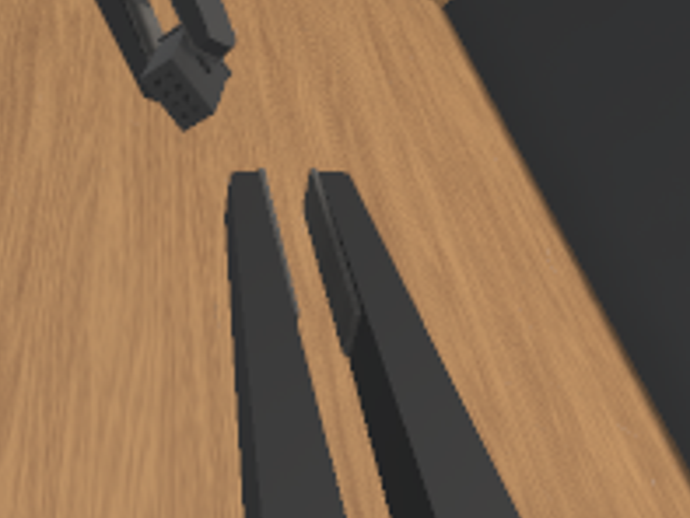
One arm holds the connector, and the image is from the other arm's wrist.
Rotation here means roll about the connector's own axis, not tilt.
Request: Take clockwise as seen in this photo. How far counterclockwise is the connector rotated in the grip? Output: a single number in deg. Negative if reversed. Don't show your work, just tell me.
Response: -13
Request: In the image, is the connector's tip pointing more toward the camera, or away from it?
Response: Toward
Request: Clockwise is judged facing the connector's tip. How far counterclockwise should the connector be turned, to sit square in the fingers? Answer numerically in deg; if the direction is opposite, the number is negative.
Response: +13
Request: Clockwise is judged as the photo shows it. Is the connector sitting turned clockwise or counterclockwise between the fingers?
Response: Clockwise
